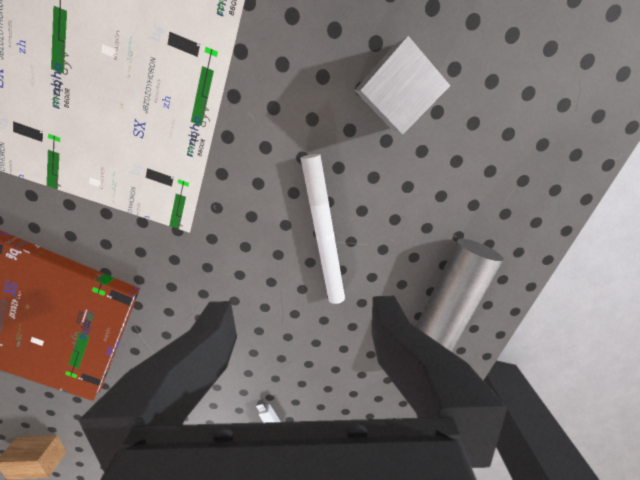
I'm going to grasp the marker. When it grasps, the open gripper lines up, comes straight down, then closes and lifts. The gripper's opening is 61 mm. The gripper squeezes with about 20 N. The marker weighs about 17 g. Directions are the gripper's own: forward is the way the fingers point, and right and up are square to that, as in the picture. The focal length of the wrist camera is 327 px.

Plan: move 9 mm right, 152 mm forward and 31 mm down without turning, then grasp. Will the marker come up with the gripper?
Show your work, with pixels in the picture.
Open fingertips: (288, 240) and (355, 238)
Their height above the table: 8 mm
Way in: clear.
The fingers overlap it by 8 mm from their tips.
Width at the pads: 17 mm
Once gripped, the pads press on it head-on.
Weight: about 17 g
Center of mass: (324, 234), 5 mm horizontally from the middle of where it's gripped
The pads can hold that.
Answer: Yes.

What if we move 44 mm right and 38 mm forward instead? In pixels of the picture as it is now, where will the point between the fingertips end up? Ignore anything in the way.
(386, 271)

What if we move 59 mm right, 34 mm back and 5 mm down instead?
(466, 384)

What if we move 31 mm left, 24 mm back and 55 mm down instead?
(237, 454)

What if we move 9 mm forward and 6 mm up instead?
(303, 294)

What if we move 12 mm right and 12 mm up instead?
(328, 294)

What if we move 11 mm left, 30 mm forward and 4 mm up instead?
(283, 275)

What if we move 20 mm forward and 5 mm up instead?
(303, 284)

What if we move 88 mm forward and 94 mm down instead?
(314, 343)
